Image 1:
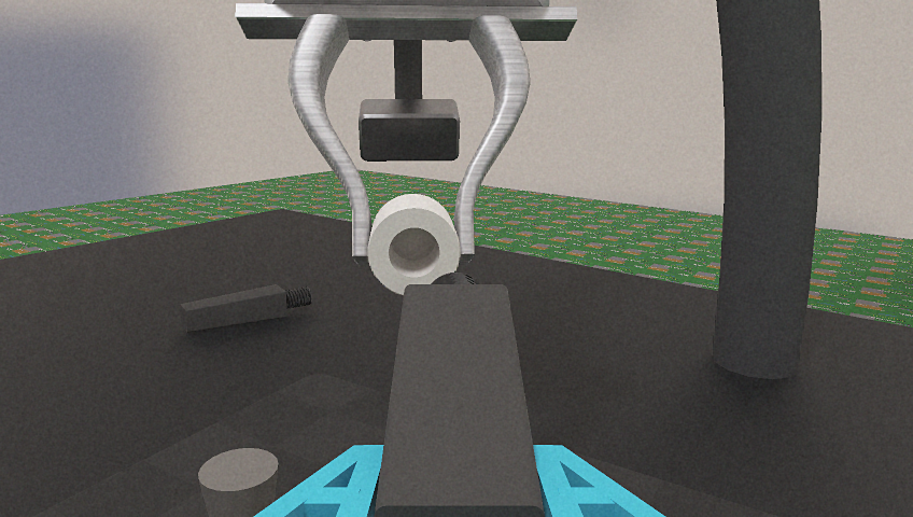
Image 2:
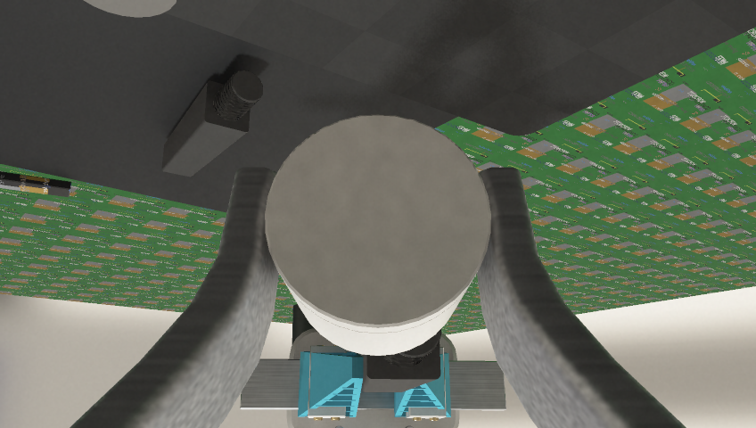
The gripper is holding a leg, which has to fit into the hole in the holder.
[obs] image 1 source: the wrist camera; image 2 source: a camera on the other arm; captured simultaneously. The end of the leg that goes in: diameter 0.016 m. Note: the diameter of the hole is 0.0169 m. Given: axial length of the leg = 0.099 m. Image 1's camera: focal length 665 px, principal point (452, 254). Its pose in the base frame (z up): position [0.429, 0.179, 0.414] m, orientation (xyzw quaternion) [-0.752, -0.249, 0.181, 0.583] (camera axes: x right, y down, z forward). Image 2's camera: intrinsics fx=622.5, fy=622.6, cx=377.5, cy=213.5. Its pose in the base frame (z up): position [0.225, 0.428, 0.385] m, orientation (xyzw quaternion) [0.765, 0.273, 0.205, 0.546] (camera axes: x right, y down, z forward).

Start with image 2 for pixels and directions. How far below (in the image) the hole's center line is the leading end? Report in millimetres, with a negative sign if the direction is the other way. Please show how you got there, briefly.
Leading end at (413, 327), hole at (377, 268)
Gap along the axis ≈ 57.1 mm
Pushed straight in, it lands at (430, 274)
Its miss has a component of 5.5 px toward the bottom of the picture
Scale that way ≈ 5.42 px/mm
Offset = 5.5 / 5.42 = 1.0 mm
Final answer: +1.0
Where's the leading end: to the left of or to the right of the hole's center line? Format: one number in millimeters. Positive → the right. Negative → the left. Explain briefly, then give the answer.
Leading end at (413, 327), hole at (377, 268)
Gap along the axis ≈ 57.1 mm
Pushed straight in, it lands at (430, 274)
Its miss has a component of 52.0 px to the right
Scale that way ≈ 5.57 px/mm
Offset = 52.0 / 5.57 = 9.3 mm
Final answer: +9.3
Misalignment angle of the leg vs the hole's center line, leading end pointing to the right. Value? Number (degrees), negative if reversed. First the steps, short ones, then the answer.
Leading end at (413, 327)
50 mm back along its center line: (394, 354)
If it were straight, that would be at (405, 352)
The difference has a component of 10.7 px to the left
At about 2.93 px/mm, that's 10.7 / 2.93 = 3.7 mm
Its back end leans asin(3.7 / 50) = 4° that way, so its leading end points to the right
Final answer: +4
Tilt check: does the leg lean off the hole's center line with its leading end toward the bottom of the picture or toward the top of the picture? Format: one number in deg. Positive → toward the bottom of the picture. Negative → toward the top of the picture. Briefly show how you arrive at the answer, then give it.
Leading end at (413, 327)
50 mm back along its center line: (394, 354)
If it were straight, that would be at (405, 352)
The difference has a component of 1.9 px toward the bottom of the picture
At about 2.98 px/mm, that's 1.9 / 2.98 = 0.6 mm
Its back end leans asin(0.6 / 50) = 1° that way, so its leading end points toward the top of the picture
Final answer: -1
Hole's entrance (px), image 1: (414, 252)
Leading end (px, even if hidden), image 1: (455, 301)
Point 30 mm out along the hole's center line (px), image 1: (415, 277)
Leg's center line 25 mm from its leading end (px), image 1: (456, 336)
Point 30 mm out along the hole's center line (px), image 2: (377, 303)
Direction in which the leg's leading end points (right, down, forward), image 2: [0.07, -0.35, -0.93]
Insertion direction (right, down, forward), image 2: [0.00, -0.34, -0.94]
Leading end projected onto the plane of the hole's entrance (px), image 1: (442, 249)
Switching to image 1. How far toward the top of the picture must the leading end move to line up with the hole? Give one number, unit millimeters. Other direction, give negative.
-1.0
